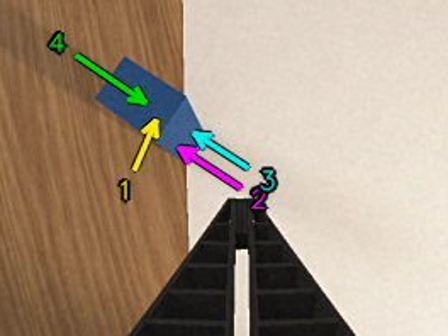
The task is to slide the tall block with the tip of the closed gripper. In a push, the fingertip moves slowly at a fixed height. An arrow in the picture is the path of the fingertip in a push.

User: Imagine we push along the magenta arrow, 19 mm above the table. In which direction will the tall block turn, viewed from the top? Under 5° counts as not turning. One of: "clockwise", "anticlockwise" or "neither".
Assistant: clockwise
